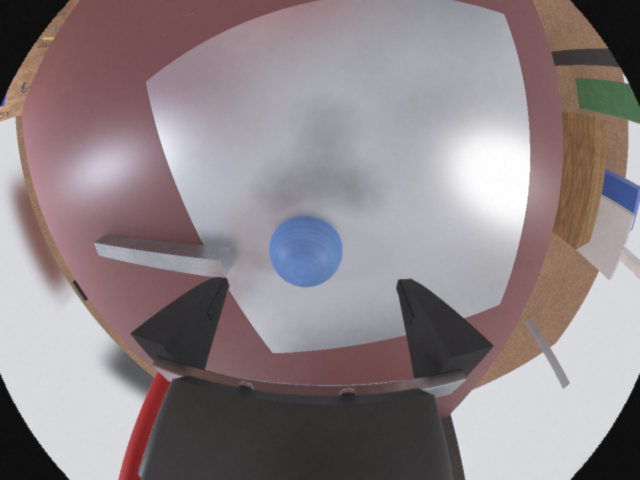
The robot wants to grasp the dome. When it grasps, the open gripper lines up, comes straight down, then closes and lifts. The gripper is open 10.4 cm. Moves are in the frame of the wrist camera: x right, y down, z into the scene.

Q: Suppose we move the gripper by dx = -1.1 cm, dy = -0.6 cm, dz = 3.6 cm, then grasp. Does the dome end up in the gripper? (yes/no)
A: no
